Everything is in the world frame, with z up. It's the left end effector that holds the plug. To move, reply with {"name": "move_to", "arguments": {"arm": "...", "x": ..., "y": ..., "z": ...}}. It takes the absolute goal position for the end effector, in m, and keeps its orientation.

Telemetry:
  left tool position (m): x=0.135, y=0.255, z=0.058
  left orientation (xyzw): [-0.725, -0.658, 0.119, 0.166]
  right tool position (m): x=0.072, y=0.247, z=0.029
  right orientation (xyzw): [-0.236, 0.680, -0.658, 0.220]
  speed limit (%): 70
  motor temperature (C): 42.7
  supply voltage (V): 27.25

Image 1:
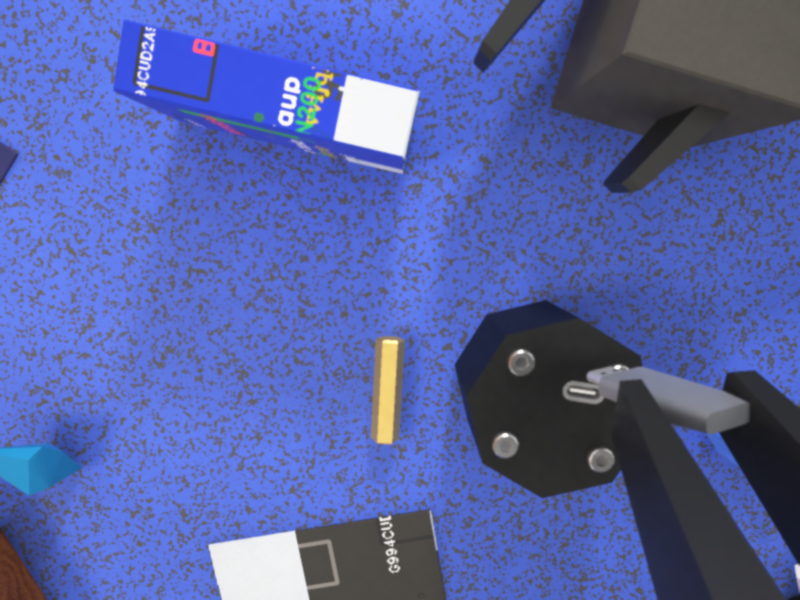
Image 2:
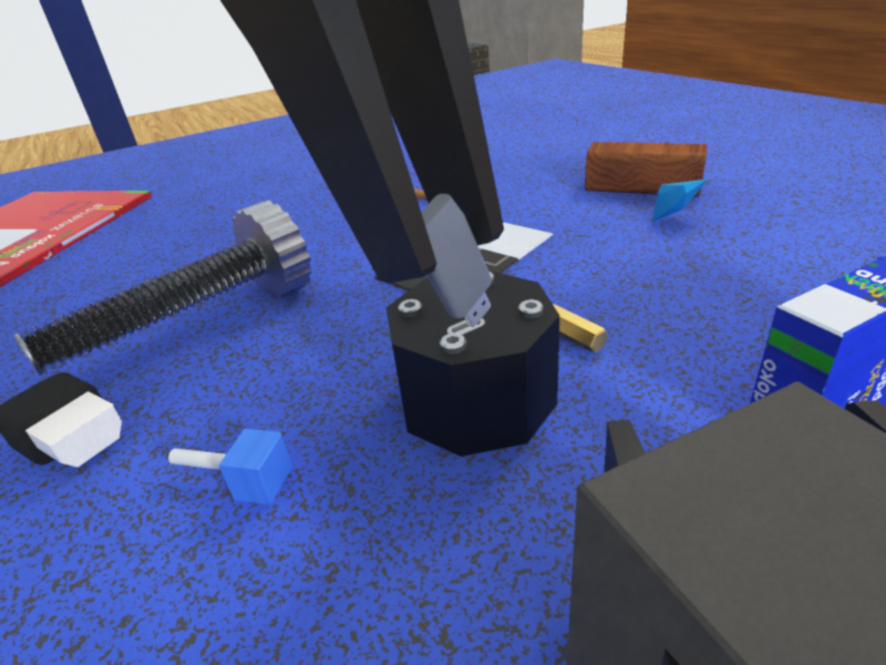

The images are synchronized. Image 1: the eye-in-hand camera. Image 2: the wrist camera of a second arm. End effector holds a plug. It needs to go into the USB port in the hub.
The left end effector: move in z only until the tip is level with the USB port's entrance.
{"name": "move_to", "arguments": {"arm": "left", "x": 0.135, "y": 0.255, "z": 0.051}}

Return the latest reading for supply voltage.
27.25 V
